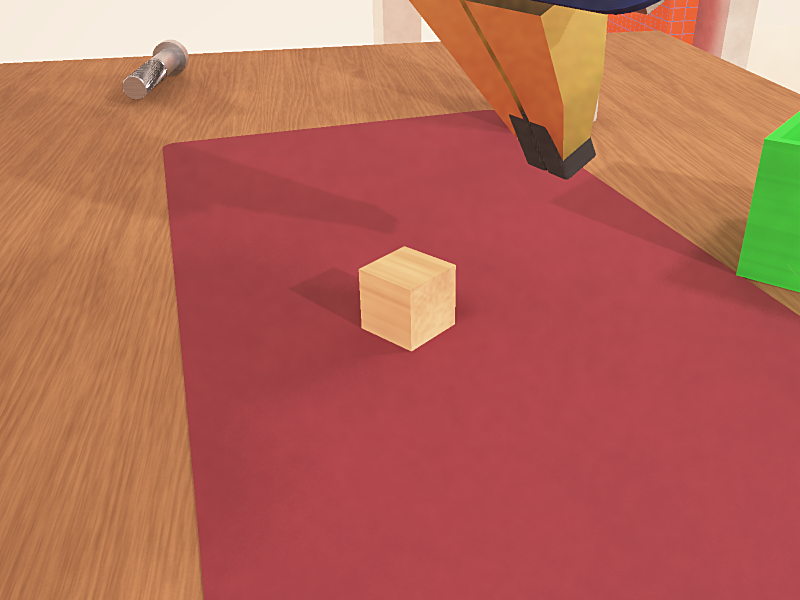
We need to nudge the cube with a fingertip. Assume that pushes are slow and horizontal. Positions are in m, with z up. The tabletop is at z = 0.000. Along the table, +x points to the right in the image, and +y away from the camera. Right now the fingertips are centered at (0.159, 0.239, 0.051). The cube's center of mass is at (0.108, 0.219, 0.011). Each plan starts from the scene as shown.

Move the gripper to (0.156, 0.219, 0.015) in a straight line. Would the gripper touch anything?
No

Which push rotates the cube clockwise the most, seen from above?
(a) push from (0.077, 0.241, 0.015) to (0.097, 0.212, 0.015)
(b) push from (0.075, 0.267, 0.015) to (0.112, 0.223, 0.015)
(b)

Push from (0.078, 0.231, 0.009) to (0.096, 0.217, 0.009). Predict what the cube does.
It slides, and turns counterclockwise by about 40° (seen from above).

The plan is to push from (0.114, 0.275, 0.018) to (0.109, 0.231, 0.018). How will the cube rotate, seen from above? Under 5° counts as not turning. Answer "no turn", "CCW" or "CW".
CCW

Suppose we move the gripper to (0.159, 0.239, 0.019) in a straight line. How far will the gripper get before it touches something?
All the way

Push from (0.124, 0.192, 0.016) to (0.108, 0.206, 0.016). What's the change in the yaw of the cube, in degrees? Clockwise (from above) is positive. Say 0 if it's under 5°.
42
